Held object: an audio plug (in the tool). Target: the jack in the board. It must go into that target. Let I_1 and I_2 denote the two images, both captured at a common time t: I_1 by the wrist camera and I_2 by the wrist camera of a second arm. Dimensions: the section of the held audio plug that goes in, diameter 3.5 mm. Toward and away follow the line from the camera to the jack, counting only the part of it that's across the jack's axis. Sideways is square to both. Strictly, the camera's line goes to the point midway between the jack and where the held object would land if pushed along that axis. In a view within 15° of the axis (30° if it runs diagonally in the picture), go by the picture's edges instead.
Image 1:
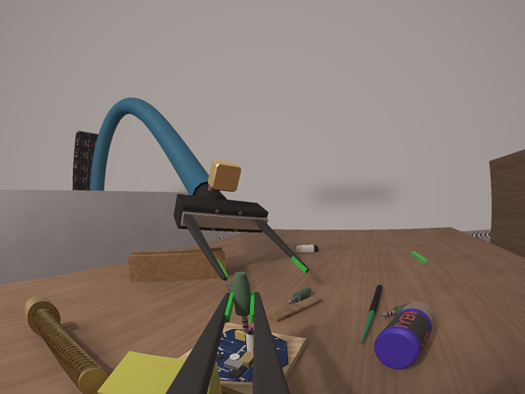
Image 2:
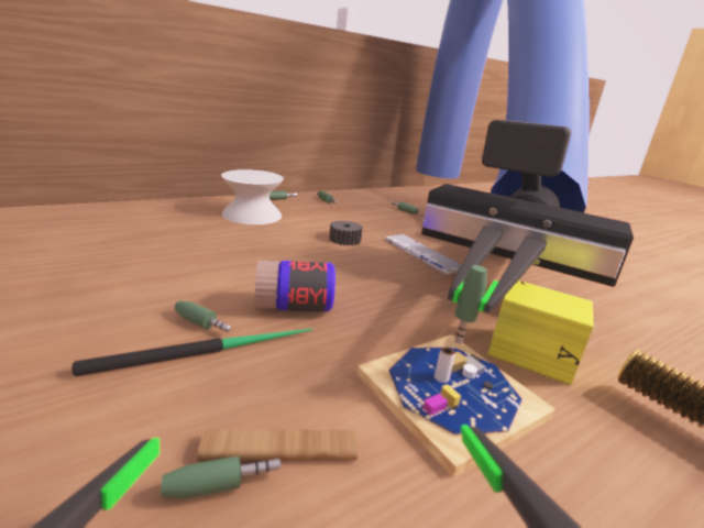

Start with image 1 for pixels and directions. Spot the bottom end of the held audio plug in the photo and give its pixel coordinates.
x=246, y=332
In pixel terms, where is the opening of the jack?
x=251, y=332
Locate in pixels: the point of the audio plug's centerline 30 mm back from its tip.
x=241, y=287
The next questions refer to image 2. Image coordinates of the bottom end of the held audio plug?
x=458, y=342
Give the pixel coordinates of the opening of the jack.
x=447, y=351
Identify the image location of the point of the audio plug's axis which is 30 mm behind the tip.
x=474, y=285
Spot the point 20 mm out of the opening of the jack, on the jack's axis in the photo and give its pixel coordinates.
x=456, y=313
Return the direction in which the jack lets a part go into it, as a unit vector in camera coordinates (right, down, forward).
[-0.11, 0.92, 0.37]
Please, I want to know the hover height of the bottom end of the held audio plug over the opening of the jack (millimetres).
3.3 mm
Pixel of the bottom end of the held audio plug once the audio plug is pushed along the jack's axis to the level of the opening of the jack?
x=456, y=348
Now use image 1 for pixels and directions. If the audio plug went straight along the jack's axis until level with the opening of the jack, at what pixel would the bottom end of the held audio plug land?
x=246, y=336
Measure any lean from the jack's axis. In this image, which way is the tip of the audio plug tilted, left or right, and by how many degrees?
Right, 2 degrees
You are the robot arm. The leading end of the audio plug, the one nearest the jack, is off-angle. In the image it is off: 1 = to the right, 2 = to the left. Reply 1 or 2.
1
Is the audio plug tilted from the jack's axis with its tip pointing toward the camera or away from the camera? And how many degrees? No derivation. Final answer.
0°
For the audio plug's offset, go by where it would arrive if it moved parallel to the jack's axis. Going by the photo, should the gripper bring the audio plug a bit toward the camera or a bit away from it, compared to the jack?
A bit away from the camera, 4.8 mm.
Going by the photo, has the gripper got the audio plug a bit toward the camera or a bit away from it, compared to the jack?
A bit toward the camera, 4.8 mm.
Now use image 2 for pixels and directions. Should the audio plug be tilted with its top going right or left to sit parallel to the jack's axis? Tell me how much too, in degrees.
left, 2°
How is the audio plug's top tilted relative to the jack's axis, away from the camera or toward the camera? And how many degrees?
0°
